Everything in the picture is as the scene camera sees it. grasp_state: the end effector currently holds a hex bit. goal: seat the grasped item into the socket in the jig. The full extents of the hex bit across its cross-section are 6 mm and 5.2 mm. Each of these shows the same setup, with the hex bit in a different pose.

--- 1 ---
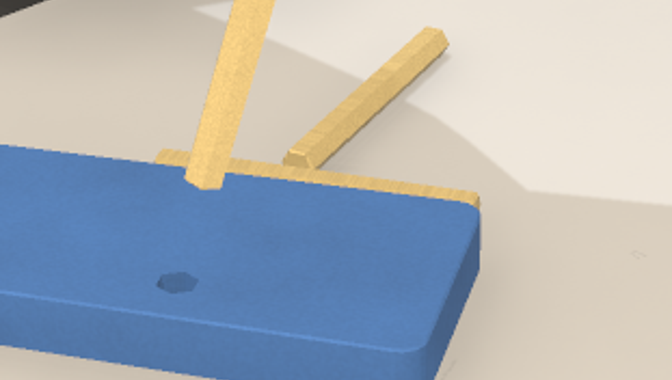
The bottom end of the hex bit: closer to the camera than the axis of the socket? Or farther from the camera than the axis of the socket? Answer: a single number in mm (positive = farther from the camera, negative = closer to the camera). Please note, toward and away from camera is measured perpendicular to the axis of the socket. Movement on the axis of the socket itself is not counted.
-7.8
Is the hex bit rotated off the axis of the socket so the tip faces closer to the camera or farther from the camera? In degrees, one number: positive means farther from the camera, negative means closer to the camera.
+4
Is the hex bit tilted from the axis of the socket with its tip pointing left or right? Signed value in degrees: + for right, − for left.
-15
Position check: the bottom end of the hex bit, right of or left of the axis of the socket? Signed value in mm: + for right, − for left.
+4.2
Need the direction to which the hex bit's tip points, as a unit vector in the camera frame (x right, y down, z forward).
[-0.16, 0.84, 0.52]

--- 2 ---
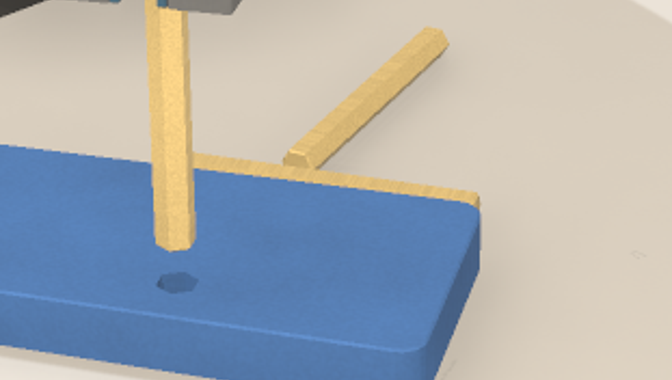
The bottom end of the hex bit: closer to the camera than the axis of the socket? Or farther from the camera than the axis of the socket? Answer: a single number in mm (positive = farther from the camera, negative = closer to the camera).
0.0
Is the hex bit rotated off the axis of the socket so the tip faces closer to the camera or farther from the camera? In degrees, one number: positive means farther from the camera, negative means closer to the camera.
0
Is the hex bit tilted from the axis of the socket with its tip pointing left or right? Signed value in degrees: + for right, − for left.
0
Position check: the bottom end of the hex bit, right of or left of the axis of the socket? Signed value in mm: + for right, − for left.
0.0
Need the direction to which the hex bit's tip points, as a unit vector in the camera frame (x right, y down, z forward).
[0.09, 0.89, 0.44]

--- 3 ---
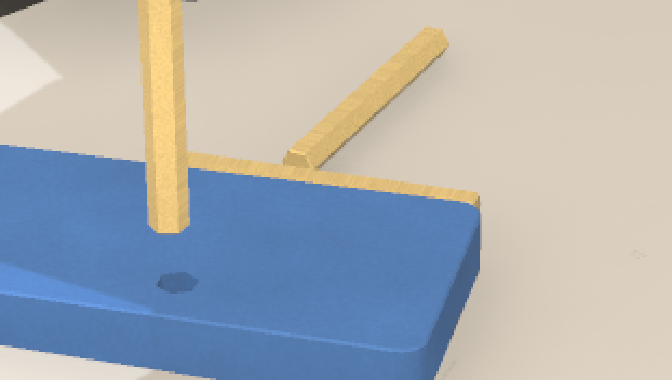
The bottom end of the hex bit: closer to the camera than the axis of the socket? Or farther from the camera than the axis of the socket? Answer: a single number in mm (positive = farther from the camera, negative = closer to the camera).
+0.9
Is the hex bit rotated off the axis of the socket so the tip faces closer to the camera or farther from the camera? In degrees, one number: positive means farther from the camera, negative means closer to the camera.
0
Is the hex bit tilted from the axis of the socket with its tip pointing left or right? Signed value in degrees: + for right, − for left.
0
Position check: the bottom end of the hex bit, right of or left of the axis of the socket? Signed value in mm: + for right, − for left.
-0.9
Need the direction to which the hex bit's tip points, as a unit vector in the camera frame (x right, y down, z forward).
[0.09, 0.89, 0.44]

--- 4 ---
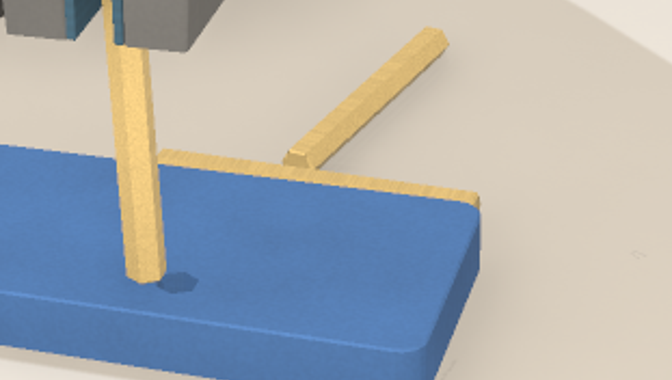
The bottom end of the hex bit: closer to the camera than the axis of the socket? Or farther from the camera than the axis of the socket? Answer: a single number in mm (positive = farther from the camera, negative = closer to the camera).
+1.6
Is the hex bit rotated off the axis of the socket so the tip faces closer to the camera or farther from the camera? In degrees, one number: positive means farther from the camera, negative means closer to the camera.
-1
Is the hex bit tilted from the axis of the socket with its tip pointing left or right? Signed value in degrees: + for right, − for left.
+2
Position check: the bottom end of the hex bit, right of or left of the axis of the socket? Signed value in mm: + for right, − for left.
-4.4
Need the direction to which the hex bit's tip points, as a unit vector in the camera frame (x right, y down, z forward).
[0.13, 0.90, 0.43]

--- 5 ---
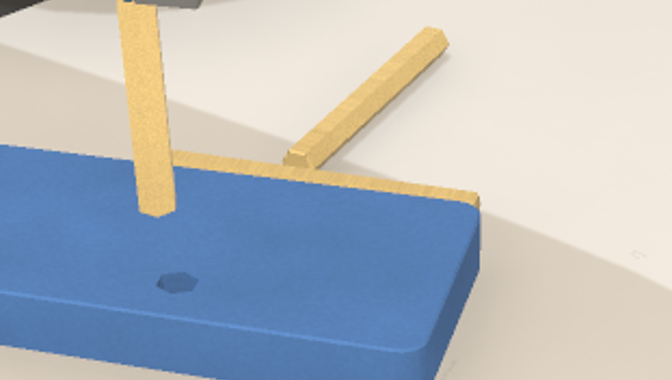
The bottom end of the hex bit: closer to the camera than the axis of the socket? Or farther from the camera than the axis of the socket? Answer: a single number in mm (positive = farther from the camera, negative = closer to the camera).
+1.8
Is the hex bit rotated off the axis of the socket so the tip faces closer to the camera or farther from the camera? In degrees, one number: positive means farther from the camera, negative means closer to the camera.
+8
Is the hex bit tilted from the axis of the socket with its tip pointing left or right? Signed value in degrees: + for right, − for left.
+3
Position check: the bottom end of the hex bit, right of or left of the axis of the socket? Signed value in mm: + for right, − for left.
-2.3
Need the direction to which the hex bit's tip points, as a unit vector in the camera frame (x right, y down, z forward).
[0.15, 0.82, 0.55]

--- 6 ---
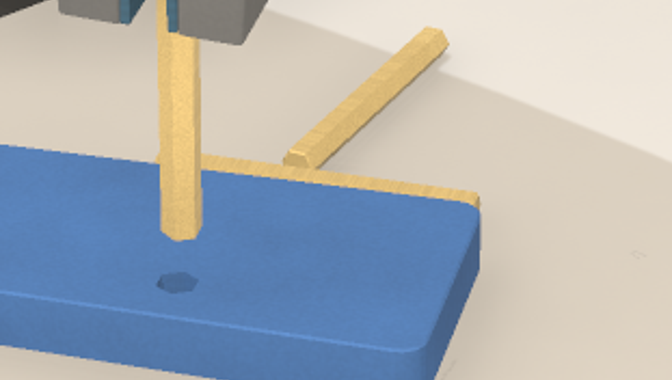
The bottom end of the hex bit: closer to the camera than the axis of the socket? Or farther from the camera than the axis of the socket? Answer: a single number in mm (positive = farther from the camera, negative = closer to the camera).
+3.5
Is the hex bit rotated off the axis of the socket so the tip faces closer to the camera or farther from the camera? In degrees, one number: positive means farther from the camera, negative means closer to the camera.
+9
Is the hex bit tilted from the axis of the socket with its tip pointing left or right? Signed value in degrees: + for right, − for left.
-1
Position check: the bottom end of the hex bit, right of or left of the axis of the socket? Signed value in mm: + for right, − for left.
+0.9
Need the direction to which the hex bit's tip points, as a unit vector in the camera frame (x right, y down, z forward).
[0.09, 0.81, 0.57]
